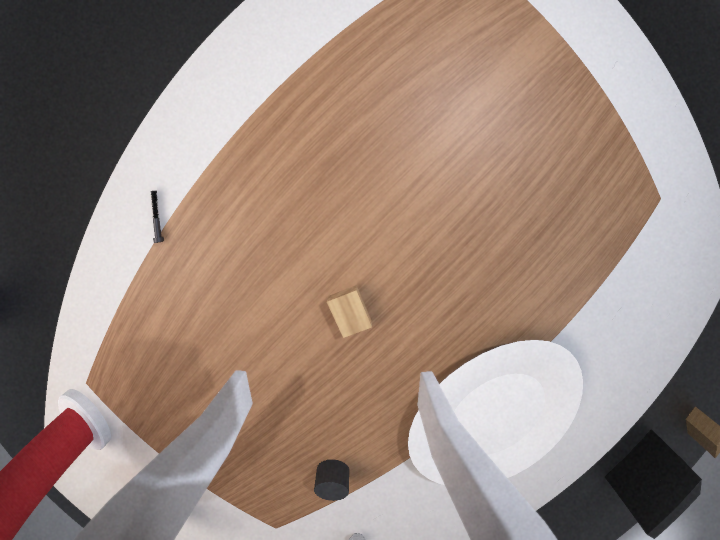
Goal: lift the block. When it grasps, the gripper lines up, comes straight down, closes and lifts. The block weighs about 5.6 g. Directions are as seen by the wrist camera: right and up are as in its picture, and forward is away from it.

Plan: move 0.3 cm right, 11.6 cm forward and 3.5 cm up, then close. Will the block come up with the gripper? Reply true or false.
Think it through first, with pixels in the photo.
Open fingertips: [307, 282] and [394, 281]
Their height above the table: 0.5 cm
Way in: clear.
The fingers overlap it by 0.8 cm from their tips.
They meet a corner or a slope.
That's too steep for friction to hold.
Answer: false

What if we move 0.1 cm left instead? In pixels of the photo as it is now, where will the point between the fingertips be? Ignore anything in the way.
[328, 392]

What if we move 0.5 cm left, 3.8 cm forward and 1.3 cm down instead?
[330, 386]

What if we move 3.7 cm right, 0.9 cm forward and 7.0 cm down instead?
[416, 509]

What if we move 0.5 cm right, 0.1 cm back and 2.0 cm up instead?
[345, 339]

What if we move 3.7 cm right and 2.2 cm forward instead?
[423, 371]

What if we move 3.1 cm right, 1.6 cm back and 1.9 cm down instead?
[423, 457]

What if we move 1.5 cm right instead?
[373, 392]
